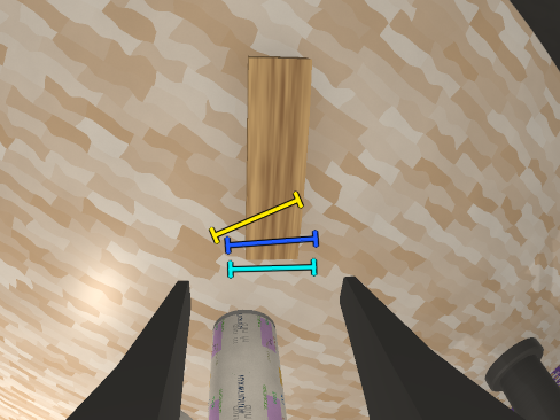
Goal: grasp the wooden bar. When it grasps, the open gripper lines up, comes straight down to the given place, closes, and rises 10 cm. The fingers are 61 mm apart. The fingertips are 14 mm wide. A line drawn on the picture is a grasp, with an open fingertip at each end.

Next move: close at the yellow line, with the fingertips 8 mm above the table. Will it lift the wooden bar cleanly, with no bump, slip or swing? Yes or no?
No
